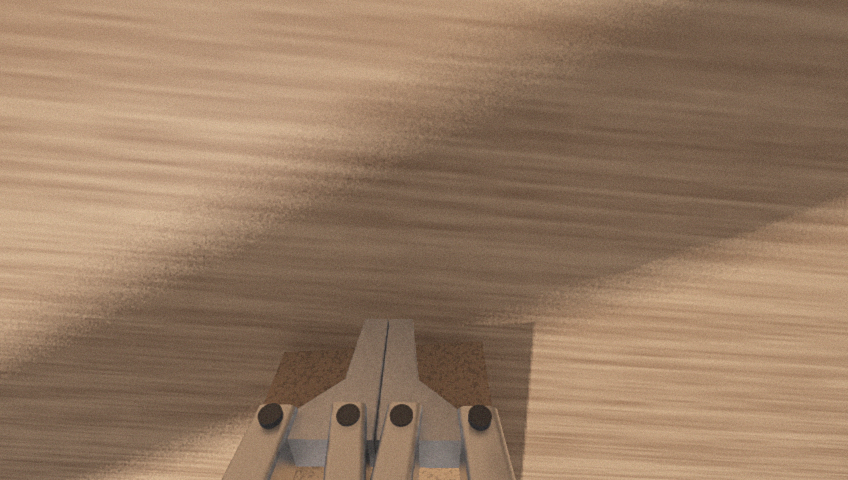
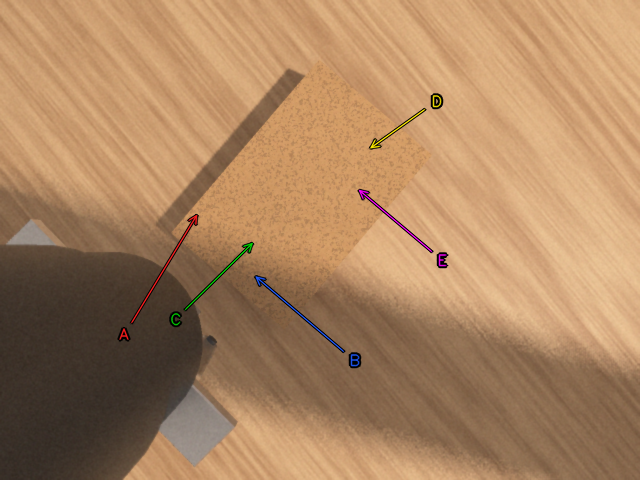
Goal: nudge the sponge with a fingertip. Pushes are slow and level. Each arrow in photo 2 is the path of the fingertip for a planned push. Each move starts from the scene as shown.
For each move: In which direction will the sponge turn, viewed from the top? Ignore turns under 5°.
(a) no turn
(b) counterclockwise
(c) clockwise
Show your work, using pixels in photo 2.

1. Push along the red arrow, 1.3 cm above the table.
Center of mass: (302, 197)
Path: (131, 322) to (196, 215)
Looking along the push, its line passes 4.0 cm left of the center of mass.
Pushing on the left turns it clockwise.
Answer: c

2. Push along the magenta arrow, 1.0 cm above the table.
Center of mass: (302, 197)
Path: (431, 251) to (359, 190)
Looking along the push, its line passes 2.1 cm right of the center of mass.
Pushing on the right turns it counterclockwise.
Answer: b
